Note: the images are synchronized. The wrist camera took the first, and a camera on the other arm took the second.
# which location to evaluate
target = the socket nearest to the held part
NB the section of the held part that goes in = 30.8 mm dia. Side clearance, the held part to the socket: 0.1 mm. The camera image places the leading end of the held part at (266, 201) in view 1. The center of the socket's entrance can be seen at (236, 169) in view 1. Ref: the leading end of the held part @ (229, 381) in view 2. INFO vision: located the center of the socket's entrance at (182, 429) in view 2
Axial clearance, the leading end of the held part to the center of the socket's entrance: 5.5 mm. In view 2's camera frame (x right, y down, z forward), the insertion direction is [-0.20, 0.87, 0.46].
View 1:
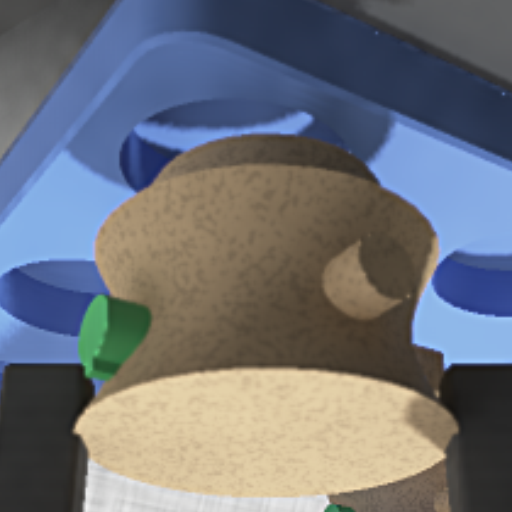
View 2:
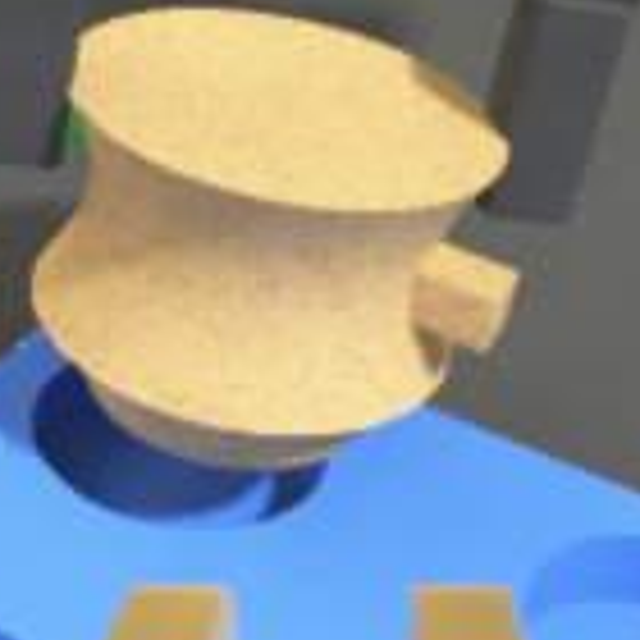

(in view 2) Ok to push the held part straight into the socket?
No. Move the held part 3.8 mm left and 2.1 mm toward the camera. Then guide it straight in.
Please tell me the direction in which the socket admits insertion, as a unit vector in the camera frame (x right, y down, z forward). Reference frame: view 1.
[0.02, -0.87, 0.49]
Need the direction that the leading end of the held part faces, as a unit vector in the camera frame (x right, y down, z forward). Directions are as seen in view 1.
[0.00, -0.86, 0.51]
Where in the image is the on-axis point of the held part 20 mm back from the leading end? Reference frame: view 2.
(265, 212)
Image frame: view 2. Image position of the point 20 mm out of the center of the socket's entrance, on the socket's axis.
(211, 266)
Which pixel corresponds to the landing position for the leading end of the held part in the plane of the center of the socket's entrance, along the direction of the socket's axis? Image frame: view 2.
(220, 424)
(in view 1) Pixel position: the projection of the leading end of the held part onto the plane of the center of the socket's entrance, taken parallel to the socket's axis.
(267, 165)
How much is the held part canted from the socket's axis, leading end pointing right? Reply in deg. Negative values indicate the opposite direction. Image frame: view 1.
-1
